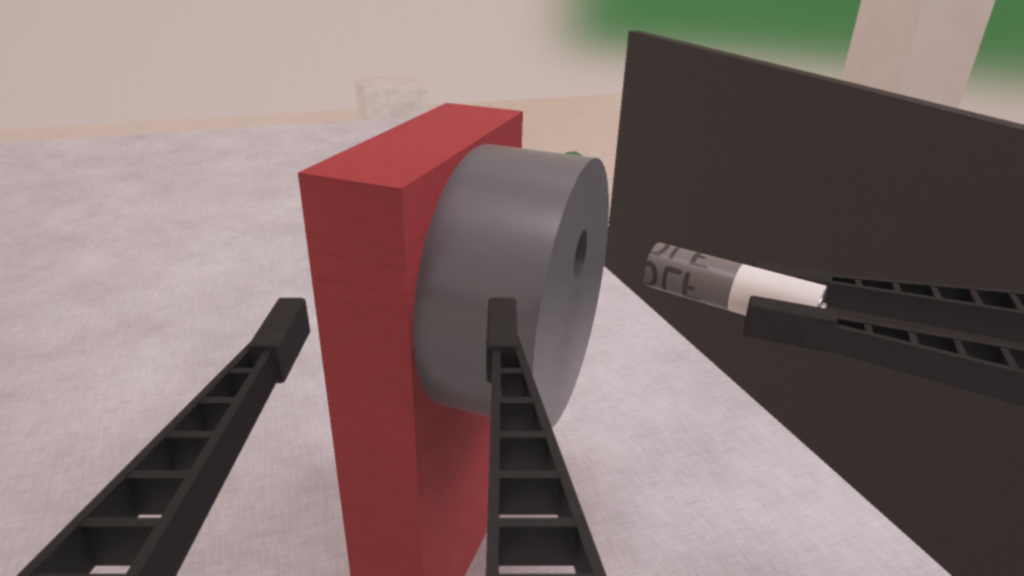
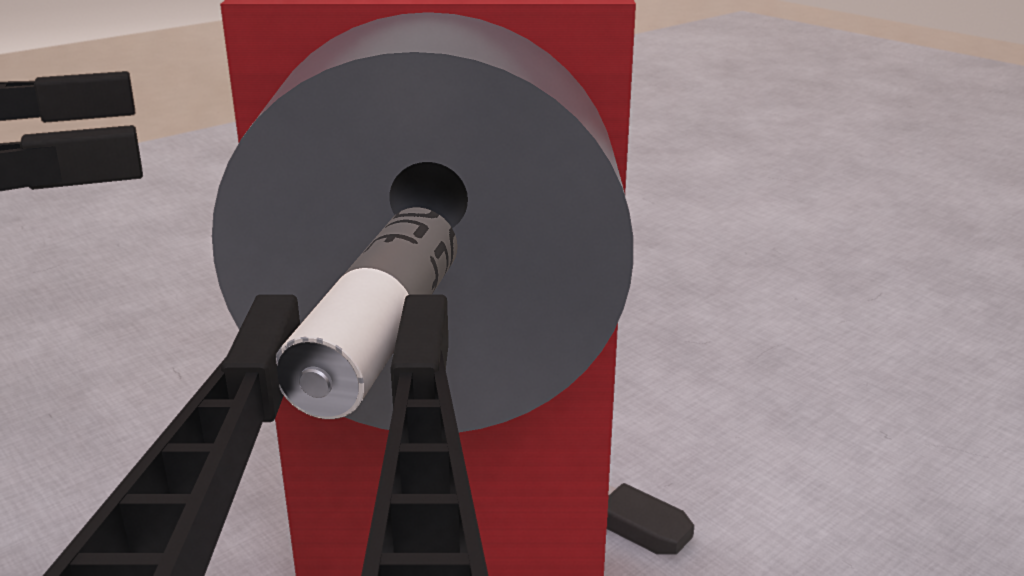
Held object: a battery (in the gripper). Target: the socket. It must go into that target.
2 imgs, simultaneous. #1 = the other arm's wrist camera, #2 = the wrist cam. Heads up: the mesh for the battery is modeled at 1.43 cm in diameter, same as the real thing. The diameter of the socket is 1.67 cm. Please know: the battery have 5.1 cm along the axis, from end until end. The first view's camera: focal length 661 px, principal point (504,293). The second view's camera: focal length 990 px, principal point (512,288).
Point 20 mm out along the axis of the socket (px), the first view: (641,265)
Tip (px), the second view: (422,241)
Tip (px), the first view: (652,264)
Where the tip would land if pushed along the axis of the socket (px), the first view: (581,251)
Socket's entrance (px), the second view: (428,199)
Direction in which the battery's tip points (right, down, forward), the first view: [-0.83, -0.28, 0.48]
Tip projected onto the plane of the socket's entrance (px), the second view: (430,195)
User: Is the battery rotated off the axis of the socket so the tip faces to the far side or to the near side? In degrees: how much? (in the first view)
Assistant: Far side, 12°
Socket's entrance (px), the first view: (580,254)
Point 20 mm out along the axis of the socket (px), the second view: (420,237)
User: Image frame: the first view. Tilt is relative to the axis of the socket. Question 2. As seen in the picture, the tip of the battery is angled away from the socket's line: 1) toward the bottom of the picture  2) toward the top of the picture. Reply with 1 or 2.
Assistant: 2
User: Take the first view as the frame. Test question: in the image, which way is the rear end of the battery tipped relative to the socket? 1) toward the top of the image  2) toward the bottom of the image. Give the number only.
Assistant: 2
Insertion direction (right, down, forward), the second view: [0.00, -0.46, 0.89]
